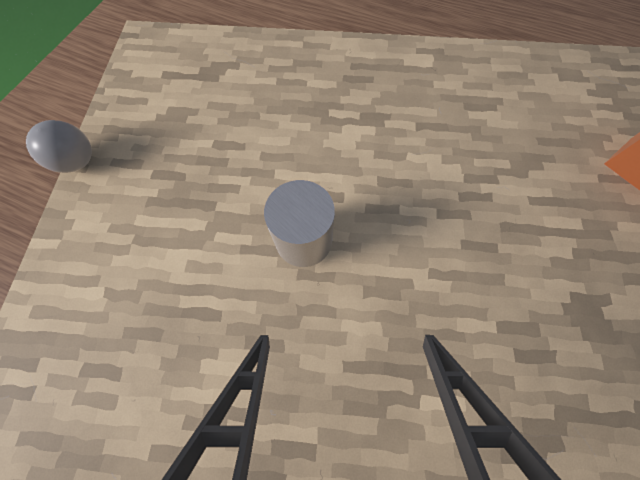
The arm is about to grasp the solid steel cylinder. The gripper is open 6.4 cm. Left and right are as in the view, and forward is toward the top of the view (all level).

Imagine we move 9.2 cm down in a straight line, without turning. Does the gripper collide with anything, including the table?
Yes
